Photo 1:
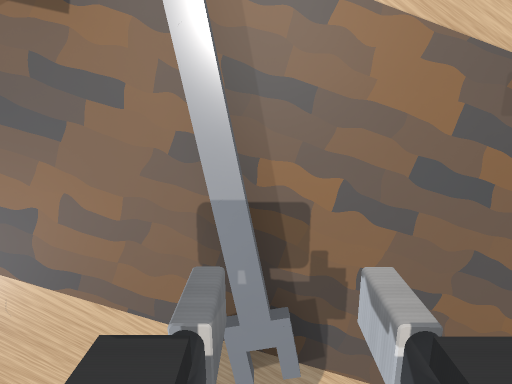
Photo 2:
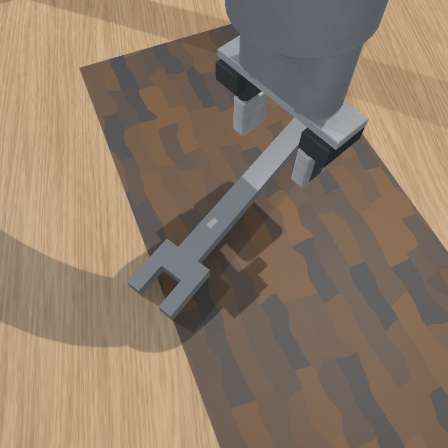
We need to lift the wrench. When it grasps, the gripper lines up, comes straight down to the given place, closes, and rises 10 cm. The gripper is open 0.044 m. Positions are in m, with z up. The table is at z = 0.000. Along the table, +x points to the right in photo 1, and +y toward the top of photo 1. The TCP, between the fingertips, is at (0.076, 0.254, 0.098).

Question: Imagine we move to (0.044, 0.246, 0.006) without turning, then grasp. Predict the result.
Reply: It's held firmly, and lifts cleanly.

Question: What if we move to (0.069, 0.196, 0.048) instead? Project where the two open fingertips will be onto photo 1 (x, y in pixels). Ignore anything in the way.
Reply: (224, 340) and (308, 340)

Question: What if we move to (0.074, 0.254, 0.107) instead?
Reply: (215, 311) and (360, 311)

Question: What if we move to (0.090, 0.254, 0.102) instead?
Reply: (268, 303) and (407, 304)
